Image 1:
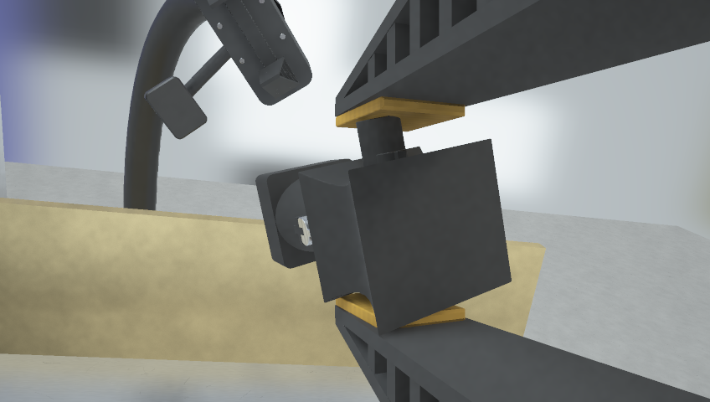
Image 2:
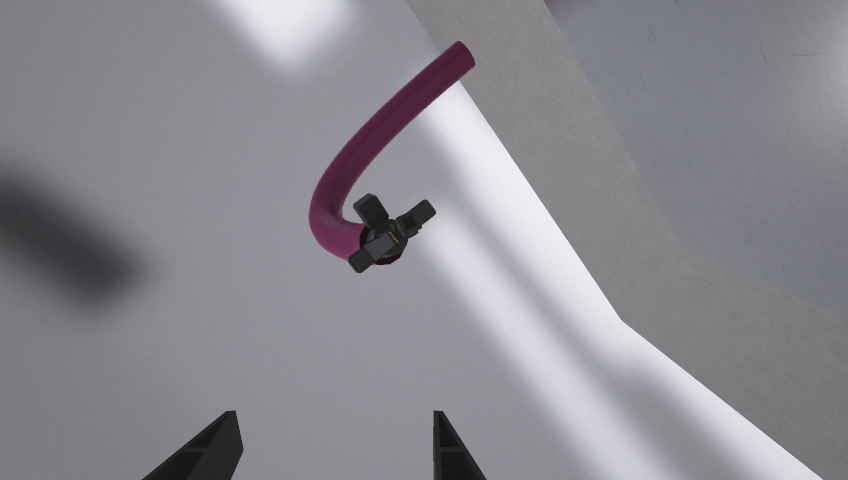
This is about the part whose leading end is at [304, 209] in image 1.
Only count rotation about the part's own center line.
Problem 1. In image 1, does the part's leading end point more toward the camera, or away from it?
Away
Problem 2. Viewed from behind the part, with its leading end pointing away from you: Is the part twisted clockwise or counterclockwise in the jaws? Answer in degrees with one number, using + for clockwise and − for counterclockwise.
-13
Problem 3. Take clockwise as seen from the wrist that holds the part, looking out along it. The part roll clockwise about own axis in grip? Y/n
No
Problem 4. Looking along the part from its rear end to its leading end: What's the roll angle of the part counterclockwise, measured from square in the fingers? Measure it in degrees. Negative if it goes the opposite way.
13
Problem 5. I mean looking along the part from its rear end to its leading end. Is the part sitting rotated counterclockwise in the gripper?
Yes
